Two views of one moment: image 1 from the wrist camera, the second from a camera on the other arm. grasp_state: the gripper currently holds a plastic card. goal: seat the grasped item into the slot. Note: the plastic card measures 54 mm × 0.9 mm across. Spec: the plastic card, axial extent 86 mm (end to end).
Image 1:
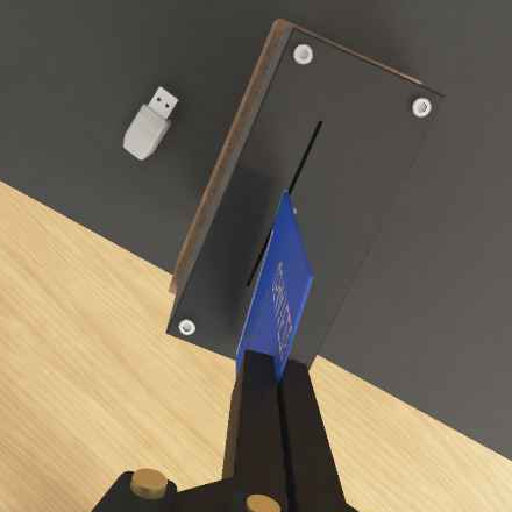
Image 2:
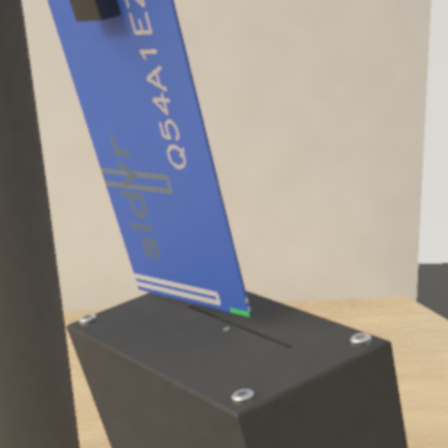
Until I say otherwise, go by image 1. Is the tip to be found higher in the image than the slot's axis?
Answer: no

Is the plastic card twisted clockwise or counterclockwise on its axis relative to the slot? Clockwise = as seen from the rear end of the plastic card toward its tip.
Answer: counterclockwise

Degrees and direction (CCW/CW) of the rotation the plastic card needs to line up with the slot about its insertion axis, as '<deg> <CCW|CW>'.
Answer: 8 CW

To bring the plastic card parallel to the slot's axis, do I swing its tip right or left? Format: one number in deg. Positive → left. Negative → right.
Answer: 0

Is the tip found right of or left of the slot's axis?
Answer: left

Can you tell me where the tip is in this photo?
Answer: x=260, y=273

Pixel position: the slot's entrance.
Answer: x=282, y=207

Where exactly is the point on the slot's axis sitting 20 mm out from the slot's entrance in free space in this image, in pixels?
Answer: x=286, y=222

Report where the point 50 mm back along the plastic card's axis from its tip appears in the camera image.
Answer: x=265, y=334

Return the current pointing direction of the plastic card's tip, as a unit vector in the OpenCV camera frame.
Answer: [0.01, -0.35, 0.94]

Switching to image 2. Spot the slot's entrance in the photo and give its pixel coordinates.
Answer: x=236, y=325

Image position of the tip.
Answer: x=192, y=302

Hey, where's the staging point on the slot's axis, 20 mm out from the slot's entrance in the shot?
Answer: x=219, y=256

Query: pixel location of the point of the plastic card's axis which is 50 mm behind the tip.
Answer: x=141, y=124

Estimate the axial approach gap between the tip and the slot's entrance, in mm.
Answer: 3.2 mm

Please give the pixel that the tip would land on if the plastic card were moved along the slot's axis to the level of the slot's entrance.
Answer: x=194, y=312

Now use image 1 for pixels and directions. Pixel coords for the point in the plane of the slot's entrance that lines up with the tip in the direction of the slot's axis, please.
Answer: x=260, y=270
